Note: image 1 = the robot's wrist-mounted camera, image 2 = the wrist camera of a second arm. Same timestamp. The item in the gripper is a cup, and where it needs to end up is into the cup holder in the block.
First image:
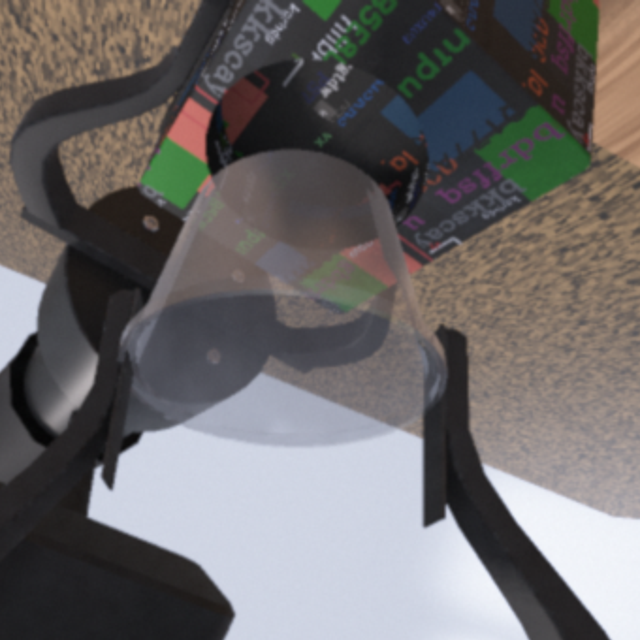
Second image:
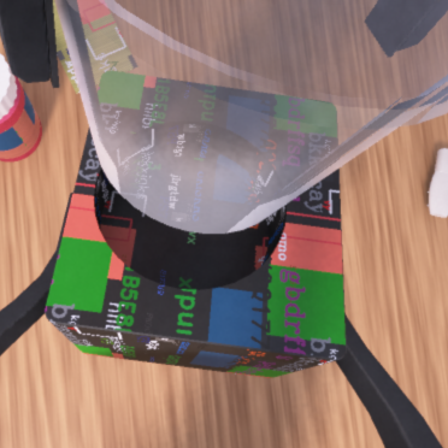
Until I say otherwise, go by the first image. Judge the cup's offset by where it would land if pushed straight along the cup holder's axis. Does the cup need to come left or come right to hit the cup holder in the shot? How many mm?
Right, 1 mm
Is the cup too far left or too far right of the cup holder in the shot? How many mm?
Left, 1 mm
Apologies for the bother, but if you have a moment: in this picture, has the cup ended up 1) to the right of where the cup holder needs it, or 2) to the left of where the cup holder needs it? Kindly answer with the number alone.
2
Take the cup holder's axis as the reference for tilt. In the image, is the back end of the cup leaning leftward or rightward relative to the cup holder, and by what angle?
Rightward, 9°
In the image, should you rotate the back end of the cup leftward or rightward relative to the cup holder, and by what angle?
Leftward, 9°
